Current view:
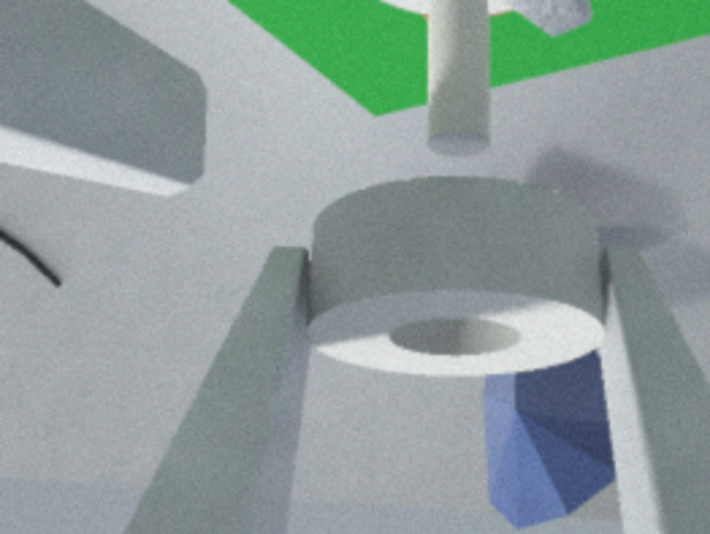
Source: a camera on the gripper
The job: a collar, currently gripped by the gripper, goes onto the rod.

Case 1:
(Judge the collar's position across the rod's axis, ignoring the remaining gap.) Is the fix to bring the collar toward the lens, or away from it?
Away from the lens, 4 mm.
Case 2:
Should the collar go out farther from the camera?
Yes
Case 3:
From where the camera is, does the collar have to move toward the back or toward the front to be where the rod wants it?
back
